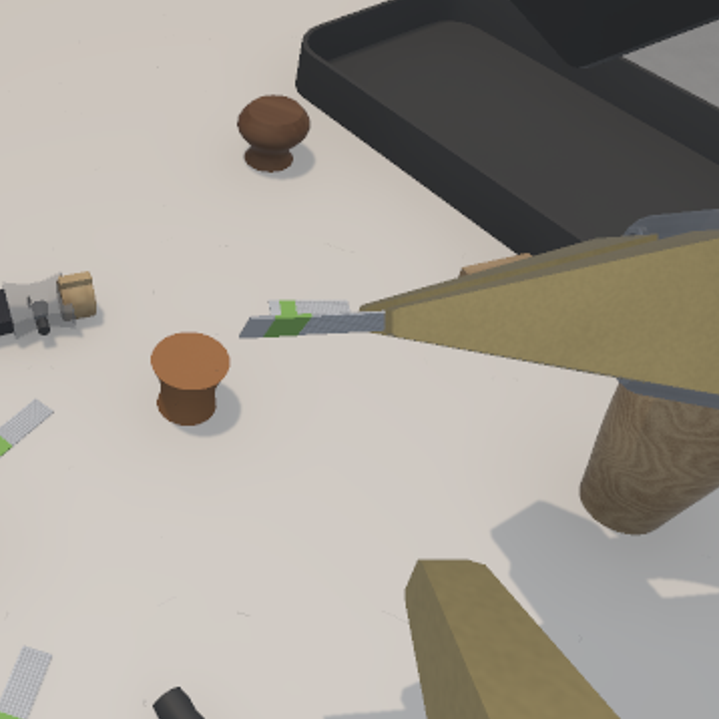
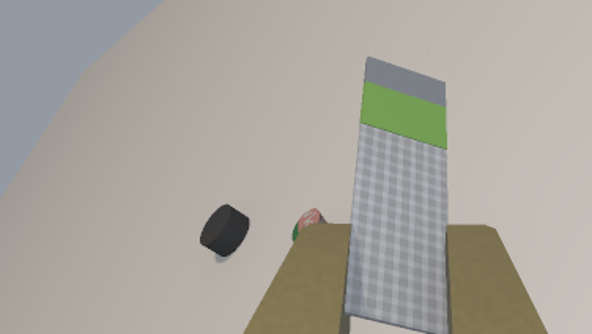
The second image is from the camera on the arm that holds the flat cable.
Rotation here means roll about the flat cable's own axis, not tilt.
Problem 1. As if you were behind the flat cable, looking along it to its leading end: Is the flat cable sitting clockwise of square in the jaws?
Yes
